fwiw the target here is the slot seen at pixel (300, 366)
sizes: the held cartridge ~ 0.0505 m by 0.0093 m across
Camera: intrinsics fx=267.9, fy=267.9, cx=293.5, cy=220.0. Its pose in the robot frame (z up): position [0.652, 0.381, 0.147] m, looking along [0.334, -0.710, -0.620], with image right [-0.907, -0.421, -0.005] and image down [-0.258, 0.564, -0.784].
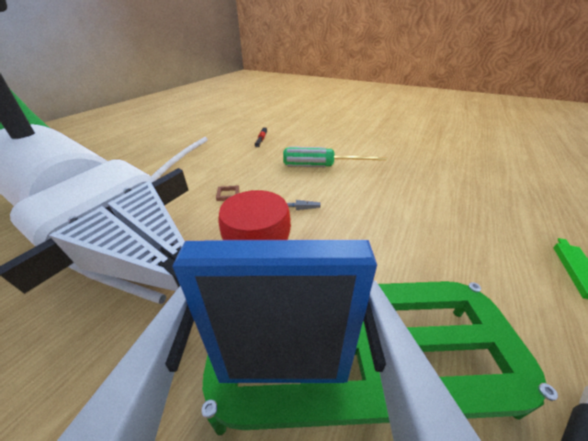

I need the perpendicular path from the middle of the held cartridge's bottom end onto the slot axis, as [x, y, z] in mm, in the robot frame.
[-4.3, -7.1, 0.0]

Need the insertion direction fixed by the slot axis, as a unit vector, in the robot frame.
[0.00, 0.00, -1.00]

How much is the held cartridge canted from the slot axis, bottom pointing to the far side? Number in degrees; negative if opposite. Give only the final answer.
-1.6

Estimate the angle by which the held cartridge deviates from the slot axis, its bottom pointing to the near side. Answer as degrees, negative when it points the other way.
1.6

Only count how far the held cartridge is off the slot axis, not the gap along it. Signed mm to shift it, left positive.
-7 mm

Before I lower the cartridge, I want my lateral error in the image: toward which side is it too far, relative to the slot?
The left.

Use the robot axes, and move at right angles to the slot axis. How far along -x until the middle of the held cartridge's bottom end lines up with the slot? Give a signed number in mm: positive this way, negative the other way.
4

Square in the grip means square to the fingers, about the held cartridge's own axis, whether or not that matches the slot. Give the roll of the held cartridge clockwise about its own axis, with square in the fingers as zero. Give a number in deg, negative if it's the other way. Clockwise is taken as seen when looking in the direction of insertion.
0.0

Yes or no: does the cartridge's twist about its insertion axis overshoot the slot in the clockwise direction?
Yes

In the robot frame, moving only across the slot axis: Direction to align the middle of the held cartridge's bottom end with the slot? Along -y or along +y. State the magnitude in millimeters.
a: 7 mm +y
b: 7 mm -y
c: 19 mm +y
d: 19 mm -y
b

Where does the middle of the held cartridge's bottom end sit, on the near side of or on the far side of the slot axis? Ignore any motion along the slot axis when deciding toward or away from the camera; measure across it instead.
Near side

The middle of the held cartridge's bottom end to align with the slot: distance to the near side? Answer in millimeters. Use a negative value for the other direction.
-4

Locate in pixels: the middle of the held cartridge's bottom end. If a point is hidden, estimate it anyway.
(283, 372)

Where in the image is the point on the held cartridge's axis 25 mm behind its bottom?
(281, 339)

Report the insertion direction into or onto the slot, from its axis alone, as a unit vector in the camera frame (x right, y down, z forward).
[0.01, 0.78, 0.62]

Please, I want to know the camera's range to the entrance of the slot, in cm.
13.3 cm

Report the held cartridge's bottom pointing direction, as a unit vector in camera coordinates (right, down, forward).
[0.01, 0.80, 0.60]

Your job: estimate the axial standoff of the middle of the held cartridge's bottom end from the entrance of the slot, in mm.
5

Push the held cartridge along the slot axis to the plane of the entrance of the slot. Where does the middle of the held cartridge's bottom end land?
(284, 377)
